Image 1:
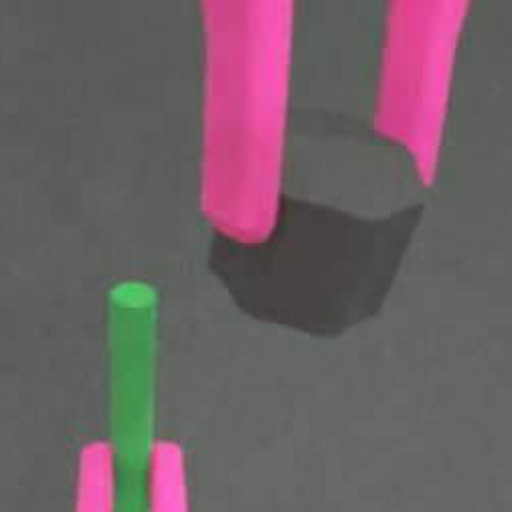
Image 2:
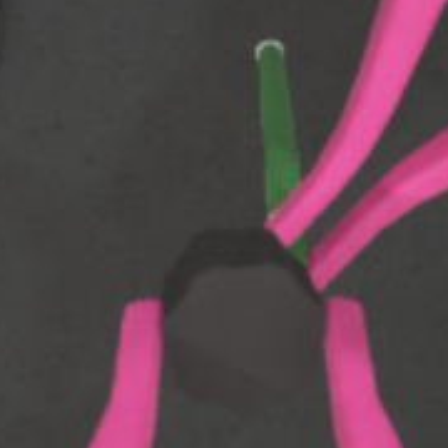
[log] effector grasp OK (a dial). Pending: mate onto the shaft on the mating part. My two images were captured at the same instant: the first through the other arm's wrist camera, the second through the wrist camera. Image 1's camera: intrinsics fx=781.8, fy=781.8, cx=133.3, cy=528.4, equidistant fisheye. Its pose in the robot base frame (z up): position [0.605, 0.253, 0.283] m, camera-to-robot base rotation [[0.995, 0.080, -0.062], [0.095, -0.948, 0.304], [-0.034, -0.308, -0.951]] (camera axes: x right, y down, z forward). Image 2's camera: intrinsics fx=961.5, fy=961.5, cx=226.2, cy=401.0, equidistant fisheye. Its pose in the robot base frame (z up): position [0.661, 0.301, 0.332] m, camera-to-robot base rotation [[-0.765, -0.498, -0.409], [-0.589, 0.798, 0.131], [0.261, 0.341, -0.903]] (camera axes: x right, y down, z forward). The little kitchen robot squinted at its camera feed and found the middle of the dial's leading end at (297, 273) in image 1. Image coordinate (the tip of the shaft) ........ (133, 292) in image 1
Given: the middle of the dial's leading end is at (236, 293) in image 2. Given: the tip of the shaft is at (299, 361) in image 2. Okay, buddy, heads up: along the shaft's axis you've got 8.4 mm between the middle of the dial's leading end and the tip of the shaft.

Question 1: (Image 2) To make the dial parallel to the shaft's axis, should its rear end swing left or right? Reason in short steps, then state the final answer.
Leading end at (236, 293)
10 mm back along its center line: (242, 322)
If it were straight, that would be at (236, 338)
The difference has a component of 6.4 px right
At about 8.17 px/mm, that's 6.4 / 8.17 = 0.8 mm
Its rear end leans asin(0.8 / 10) = 5° that way, so its leading end points left
Answer: Left

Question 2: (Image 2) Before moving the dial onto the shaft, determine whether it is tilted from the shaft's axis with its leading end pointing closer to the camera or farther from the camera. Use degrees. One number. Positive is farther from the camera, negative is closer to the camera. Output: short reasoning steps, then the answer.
If it were straight, the dial would be seen about 33° from end-on
It's seen about 21° from end-on
Its rear end leans 33 - 21 = 12° closer to the camera, so its leading end points farther from the camera
Answer: 12

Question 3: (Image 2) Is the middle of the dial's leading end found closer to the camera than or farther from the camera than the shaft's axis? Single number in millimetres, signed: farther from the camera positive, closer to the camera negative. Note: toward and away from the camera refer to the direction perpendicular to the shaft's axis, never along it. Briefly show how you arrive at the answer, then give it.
Image 2: leading end at (236, 293), shaft at (299, 361)
Image 1: leading end at (297, 273), shaft at (133, 292)
Let g be the gap along the axis, d the offset away from image 2's camera, and s the offset to the right in image 2
s ≈ -8.3 mm
In image 2 it looks -9.6 mm out along the axis: 0.61 g + 0.79 d + 0.04 s = -9.6
In image 1 it looks 2.6 mm out along the axis: 0.86 g + 0.4 d - 0.31 s = 2.6
Solving: g = 8.6 mm, d = -18.3 mm
Answer: -18.3
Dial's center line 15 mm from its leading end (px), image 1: (331, 162)
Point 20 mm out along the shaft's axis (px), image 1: (134, 140)
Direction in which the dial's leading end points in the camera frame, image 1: [-0.08, 0.49, 0.87]
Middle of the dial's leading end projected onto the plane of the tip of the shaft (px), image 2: (236, 260)
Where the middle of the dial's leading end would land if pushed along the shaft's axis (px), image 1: (287, 336)

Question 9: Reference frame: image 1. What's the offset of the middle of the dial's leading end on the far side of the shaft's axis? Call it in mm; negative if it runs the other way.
-7.1
